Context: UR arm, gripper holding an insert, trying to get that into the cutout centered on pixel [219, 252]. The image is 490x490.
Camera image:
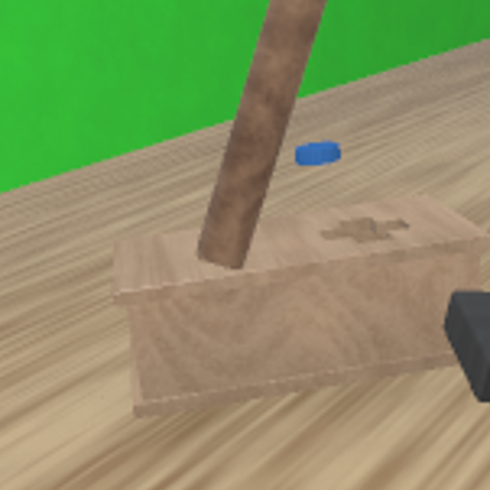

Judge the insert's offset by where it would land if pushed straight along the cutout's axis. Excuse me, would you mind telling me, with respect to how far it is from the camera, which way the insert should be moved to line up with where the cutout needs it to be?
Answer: Farther from the camera
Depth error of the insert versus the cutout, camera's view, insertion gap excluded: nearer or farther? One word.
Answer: nearer
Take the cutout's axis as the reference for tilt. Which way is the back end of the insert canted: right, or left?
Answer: It's canted right.
